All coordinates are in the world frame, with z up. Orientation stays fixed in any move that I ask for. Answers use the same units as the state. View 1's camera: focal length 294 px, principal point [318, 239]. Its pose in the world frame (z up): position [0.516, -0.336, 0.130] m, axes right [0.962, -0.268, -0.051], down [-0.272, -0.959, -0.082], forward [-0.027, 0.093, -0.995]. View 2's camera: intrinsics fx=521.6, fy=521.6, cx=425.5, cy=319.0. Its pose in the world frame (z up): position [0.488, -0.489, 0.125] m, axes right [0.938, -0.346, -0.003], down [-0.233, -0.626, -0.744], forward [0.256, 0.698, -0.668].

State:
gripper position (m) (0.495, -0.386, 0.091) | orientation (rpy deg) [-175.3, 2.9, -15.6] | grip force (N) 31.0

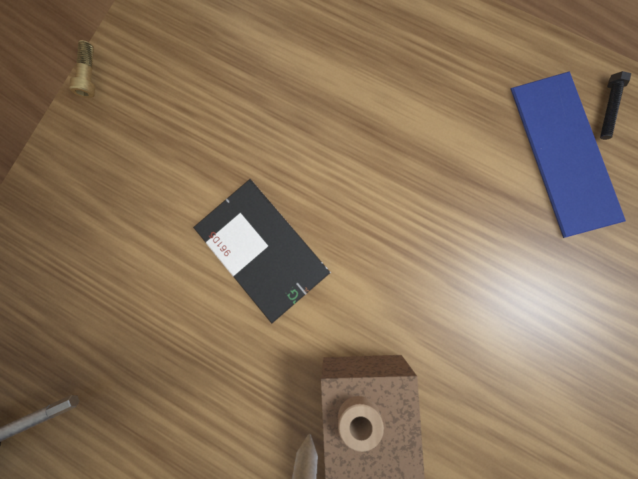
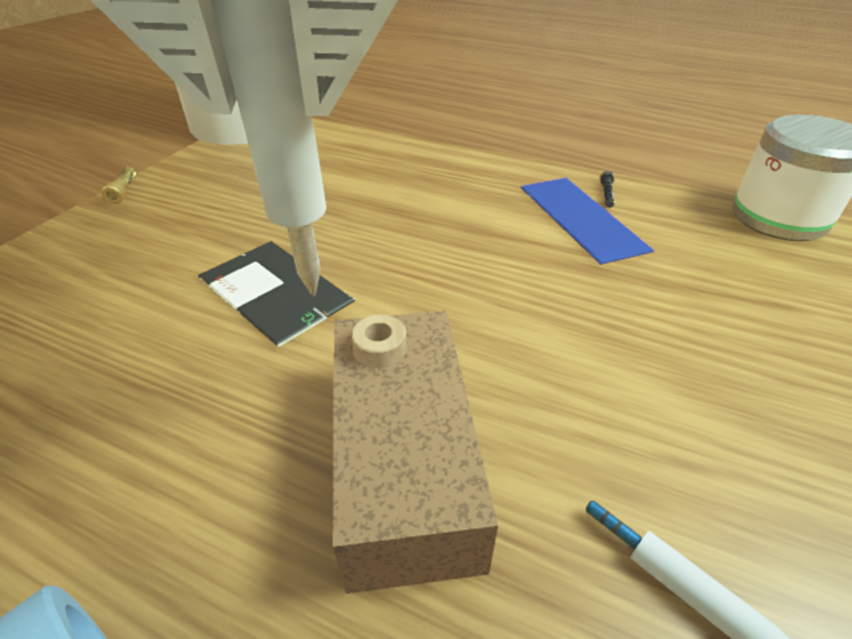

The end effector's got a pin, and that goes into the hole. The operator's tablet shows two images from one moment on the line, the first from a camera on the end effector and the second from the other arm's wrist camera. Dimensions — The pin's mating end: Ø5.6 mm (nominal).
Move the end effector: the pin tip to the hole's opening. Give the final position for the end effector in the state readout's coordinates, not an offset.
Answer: (0.509, -0.394, 0.080)
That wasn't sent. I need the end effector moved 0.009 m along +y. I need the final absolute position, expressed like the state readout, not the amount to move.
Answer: (0.495, -0.377, 0.091)
